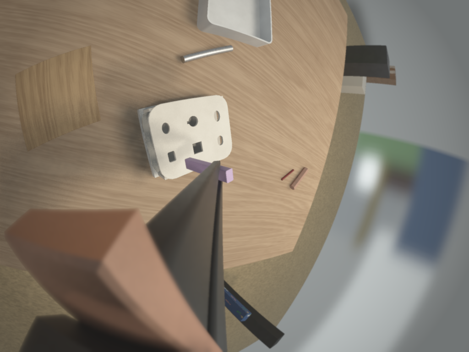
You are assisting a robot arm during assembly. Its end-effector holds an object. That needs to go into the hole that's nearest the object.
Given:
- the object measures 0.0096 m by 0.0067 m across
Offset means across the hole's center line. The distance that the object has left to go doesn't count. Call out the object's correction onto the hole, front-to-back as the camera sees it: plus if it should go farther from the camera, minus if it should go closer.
-3 mm

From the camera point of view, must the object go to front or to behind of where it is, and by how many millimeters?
To front, 3 mm

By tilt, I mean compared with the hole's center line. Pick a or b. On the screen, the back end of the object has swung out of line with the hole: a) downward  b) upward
b

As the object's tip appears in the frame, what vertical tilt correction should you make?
Tip tilted up

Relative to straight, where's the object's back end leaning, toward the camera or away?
It's leaning away from the camera.

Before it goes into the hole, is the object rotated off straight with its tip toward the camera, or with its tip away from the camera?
It's rotated with its tip toward the camera.
